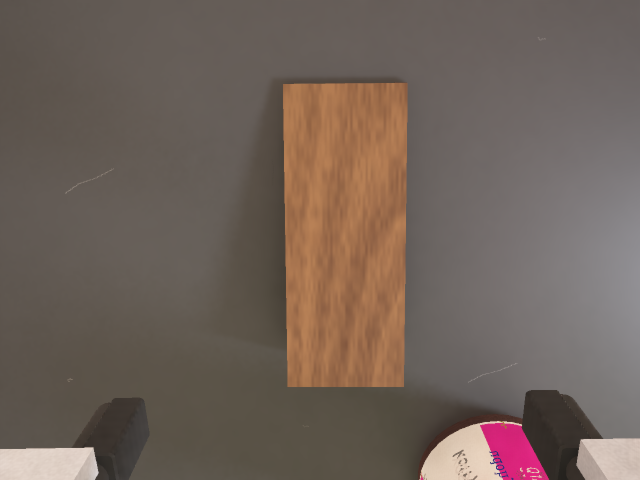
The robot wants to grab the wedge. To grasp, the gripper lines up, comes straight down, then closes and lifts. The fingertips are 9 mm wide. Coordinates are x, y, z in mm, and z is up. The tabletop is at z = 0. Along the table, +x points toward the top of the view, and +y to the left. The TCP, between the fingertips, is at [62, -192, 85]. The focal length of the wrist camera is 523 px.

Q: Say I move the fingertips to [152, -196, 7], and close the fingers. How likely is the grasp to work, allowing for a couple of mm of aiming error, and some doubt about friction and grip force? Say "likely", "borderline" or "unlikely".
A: unlikely

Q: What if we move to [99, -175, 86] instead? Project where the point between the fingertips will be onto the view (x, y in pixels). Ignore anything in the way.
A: [264, 287]

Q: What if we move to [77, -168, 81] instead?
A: [241, 355]

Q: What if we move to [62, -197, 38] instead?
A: [348, 327]

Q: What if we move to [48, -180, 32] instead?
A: [299, 354]
